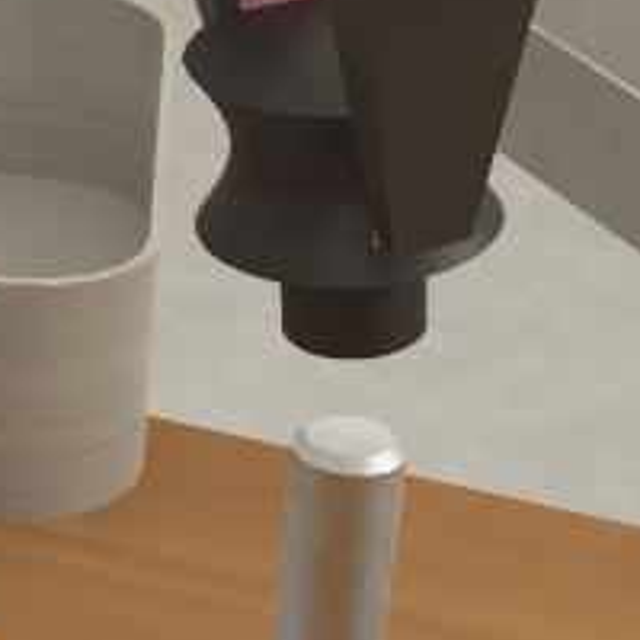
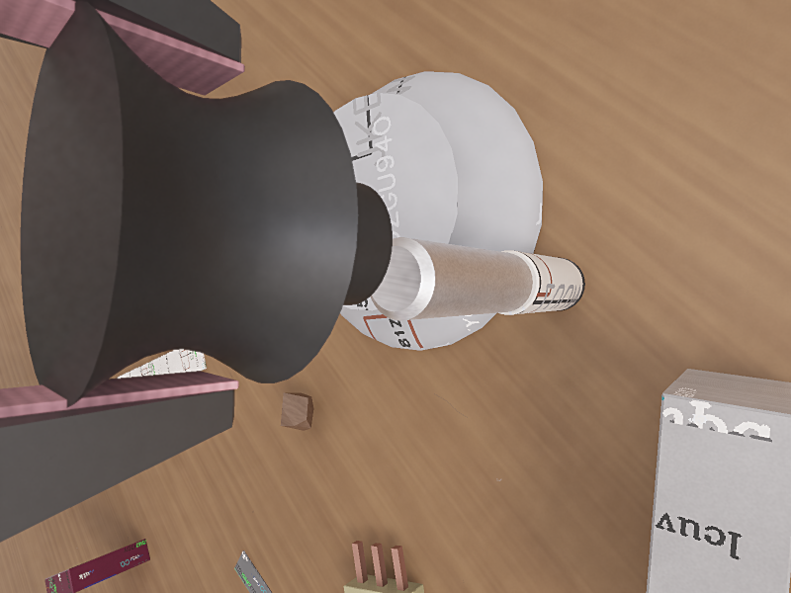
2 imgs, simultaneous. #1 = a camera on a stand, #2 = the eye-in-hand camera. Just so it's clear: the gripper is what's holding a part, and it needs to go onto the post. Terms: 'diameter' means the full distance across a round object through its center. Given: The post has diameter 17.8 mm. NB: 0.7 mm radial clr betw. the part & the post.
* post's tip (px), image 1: [350, 436]
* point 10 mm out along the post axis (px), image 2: [363, 277]
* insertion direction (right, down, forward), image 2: [0.59, -0.01, 0.81]
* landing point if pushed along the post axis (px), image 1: [344, 417]

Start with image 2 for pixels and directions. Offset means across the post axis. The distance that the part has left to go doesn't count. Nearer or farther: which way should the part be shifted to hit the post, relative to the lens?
Farther

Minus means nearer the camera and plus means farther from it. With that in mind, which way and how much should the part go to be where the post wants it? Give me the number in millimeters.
+1.4 mm
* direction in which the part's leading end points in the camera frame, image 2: [0.70, 0.01, 0.71]
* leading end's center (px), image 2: [350, 244]
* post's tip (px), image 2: [393, 278]
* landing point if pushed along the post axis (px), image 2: [401, 250]
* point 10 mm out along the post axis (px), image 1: [357, 378]
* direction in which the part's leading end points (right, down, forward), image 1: [-0.01, 0.86, 0.51]
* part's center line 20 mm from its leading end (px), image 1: [350, 208]
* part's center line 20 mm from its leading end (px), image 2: [251, 233]

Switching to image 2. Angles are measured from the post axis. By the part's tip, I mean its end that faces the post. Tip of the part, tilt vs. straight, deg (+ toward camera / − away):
8°
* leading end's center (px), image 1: [355, 326]

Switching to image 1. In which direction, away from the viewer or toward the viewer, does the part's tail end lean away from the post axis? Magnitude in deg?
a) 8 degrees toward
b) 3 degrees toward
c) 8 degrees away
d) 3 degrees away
b

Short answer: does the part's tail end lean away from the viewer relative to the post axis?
no
